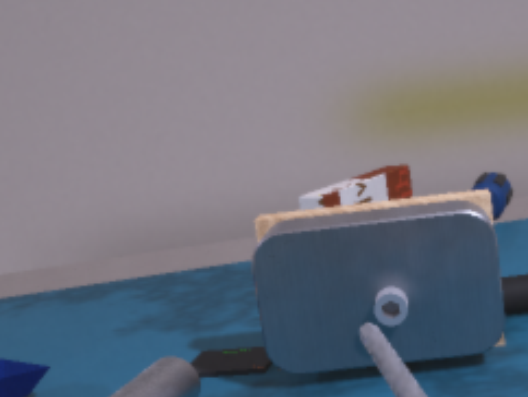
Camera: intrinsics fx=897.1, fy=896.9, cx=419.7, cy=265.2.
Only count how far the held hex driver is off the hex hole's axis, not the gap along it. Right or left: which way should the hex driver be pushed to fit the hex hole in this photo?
It should be pushed to the right.
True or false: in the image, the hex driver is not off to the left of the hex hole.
False
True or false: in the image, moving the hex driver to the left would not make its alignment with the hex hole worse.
False
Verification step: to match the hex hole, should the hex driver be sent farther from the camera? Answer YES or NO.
YES
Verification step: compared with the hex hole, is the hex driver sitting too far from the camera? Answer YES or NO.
NO
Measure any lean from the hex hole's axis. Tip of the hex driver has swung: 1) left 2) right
1
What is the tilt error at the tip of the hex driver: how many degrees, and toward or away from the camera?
2° away from the camera
